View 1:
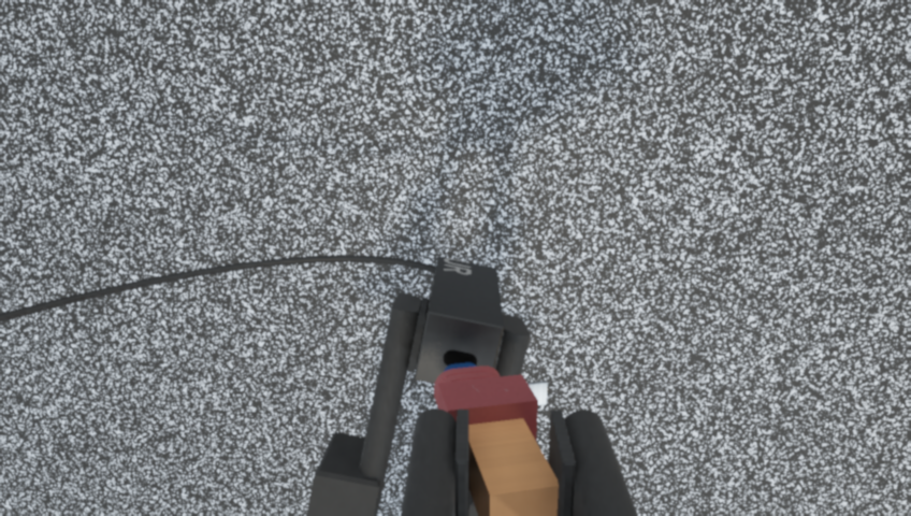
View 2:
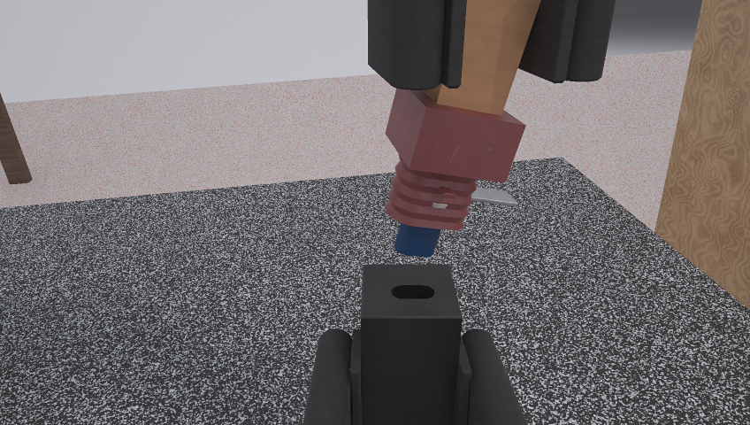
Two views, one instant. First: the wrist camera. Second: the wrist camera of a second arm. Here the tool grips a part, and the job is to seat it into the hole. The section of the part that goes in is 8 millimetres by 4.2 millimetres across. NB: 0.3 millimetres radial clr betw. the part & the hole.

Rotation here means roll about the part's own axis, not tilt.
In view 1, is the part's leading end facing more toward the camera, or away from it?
away
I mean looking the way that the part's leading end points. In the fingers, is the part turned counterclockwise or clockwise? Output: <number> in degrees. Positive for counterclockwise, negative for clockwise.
0
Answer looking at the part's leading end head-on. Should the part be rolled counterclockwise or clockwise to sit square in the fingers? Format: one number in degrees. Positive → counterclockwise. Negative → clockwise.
0
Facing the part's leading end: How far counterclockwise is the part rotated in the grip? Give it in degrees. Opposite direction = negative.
0
